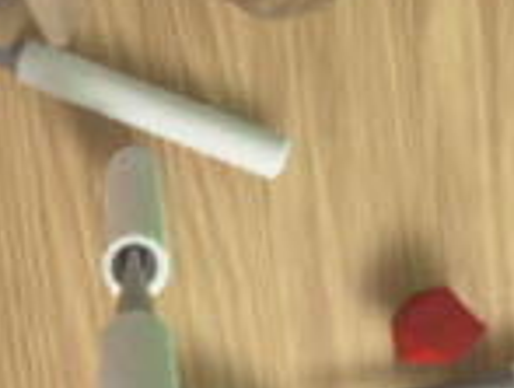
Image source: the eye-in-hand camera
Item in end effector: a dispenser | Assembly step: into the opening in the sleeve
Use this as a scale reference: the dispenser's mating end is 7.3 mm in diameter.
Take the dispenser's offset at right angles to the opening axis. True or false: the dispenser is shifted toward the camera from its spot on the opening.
True

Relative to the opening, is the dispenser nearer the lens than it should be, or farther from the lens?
Nearer
